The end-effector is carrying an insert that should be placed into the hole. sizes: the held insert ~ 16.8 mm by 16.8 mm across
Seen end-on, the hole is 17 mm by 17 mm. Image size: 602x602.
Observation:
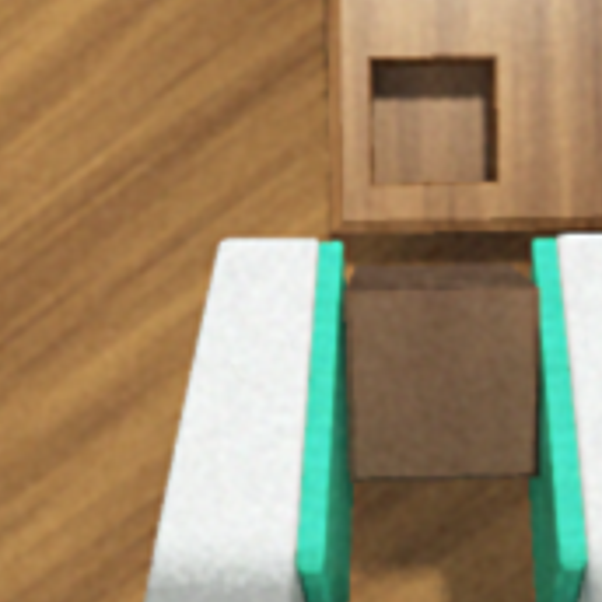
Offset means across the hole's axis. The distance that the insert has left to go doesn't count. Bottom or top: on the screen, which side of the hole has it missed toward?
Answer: bottom
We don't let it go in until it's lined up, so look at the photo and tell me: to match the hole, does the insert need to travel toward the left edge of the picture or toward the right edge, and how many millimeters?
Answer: Toward the right edge, 1.3 mm
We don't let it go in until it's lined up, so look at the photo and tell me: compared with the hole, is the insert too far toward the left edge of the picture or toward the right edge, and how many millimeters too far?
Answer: Toward the left edge, 1.3 mm
